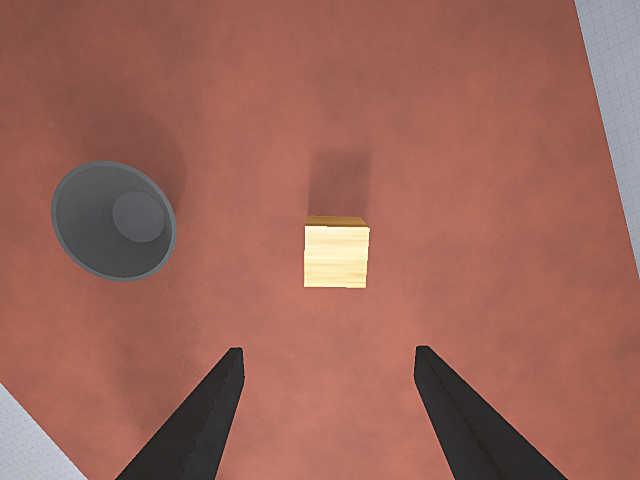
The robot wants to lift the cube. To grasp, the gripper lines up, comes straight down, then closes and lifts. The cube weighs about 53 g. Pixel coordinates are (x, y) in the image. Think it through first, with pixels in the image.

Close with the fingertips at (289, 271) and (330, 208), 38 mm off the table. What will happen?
Way in: clear.
The fingers overlap it by 7 mm from their tips.
They meet a corner or a slope.
That's too steep for friction to hold.
Answer: It slips out as the fingers close.
